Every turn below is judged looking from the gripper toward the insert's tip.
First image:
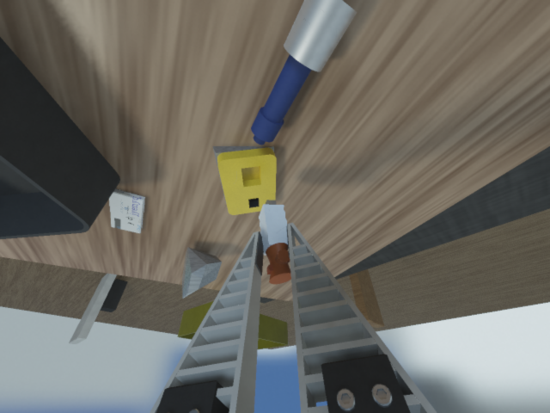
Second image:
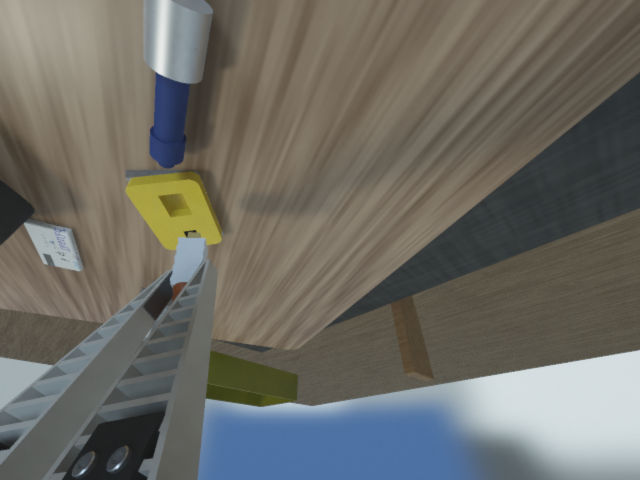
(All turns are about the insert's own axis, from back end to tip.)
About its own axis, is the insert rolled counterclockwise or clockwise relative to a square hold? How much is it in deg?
Clockwise, 30 deg
